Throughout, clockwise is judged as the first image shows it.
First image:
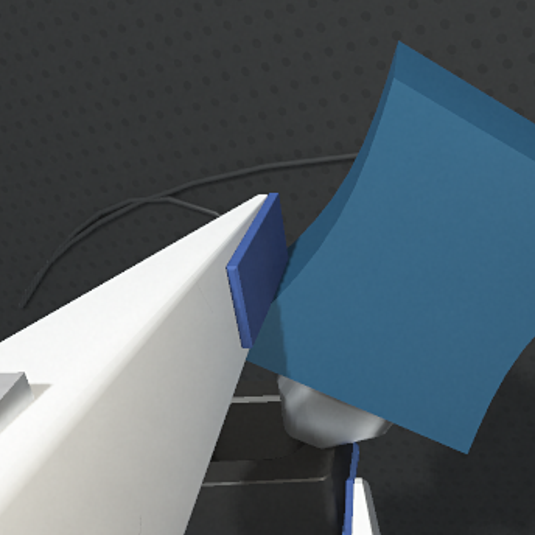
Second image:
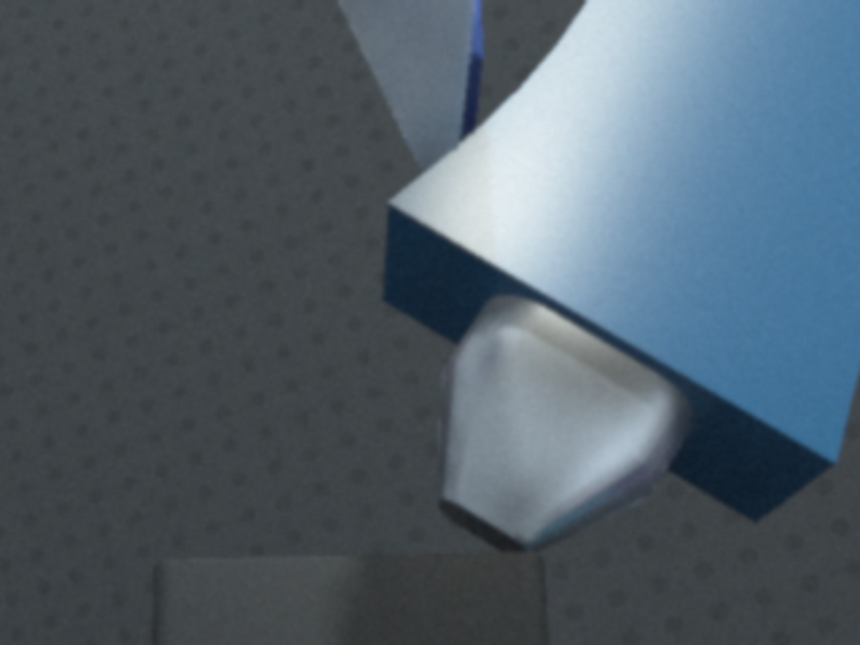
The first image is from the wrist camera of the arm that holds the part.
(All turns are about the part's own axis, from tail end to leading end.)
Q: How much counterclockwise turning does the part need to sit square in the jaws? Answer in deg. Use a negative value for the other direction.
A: -3
